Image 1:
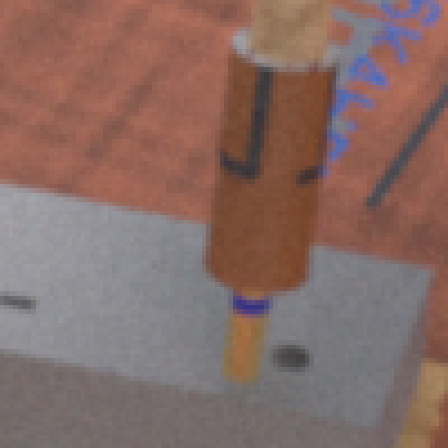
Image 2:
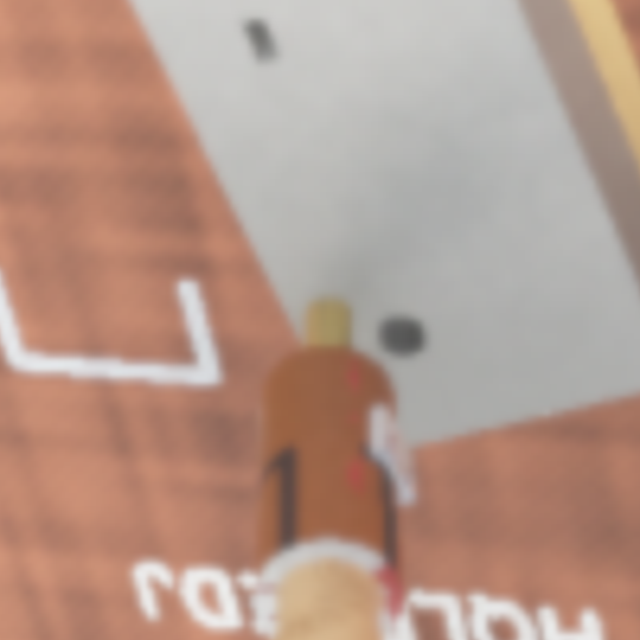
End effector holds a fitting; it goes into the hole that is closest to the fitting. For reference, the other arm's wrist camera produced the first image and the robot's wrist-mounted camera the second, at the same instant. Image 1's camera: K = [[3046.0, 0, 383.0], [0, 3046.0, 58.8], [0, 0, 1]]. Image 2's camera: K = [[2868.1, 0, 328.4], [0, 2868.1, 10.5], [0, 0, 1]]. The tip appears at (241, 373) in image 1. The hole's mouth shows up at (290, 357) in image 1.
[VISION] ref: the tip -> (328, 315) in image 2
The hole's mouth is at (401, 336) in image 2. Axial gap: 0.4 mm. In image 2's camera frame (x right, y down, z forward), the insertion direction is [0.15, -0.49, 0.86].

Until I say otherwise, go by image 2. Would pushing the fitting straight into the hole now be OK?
Not yet. Swing the fitting's tail end 8 degrees left and 4 degrees away from the camera, pivoting on its tip. Shift the fitting 5.6 mm right and 0.6 mm away from the camera. Then guide it straight in.
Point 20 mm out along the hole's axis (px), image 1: (305, 178)
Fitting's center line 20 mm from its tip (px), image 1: (268, 177)
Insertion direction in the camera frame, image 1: [-0.08, 0.85, 0.52]
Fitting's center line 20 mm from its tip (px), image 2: (328, 480)
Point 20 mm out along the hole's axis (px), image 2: (362, 509)
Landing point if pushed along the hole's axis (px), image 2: (329, 311)
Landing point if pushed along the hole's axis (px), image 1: (241, 377)

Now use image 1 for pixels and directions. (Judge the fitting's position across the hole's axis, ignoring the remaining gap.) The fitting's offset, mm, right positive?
-4.4 mm

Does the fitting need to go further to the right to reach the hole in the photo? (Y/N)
Y
